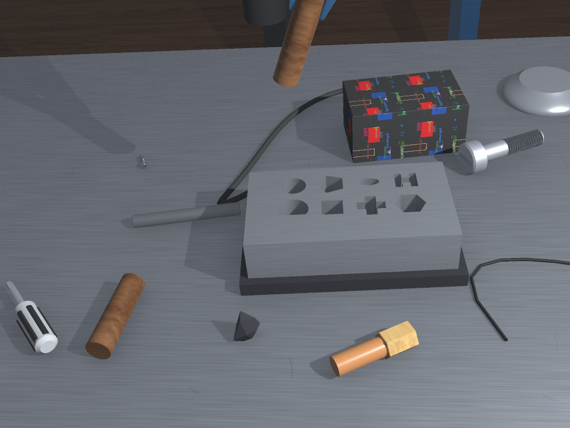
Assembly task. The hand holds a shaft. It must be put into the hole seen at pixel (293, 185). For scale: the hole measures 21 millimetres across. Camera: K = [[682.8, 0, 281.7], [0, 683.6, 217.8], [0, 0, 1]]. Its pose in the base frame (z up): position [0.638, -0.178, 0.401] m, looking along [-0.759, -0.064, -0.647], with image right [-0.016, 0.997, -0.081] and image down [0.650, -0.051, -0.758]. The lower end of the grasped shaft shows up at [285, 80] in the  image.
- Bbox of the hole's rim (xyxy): [281, 178, 305, 193]
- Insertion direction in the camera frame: [0.08, 0.76, 0.65]
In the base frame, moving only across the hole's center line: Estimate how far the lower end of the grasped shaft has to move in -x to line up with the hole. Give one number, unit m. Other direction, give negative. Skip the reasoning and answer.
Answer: -0.0136
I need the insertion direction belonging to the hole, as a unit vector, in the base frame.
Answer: [0.00, 0.00, -1.00]
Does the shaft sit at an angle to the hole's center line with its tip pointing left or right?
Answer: Left
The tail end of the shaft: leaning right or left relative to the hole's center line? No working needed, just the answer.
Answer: Right
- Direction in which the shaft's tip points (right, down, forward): [-0.27, 0.74, 0.61]
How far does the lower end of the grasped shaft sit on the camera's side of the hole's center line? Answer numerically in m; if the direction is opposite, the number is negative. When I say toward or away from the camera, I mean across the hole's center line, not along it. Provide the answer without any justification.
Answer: -0.0135
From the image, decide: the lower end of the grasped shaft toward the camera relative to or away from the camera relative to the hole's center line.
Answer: Away
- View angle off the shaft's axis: 63°
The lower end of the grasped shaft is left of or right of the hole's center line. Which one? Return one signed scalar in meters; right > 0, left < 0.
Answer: 0.0008
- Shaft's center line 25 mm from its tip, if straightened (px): [282, 50]
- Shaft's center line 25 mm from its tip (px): [294, 51]
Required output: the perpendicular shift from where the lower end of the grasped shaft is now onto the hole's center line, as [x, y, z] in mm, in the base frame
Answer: [13.6, 0.0, 0.0]
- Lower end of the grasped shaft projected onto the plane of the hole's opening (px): [293, 176]
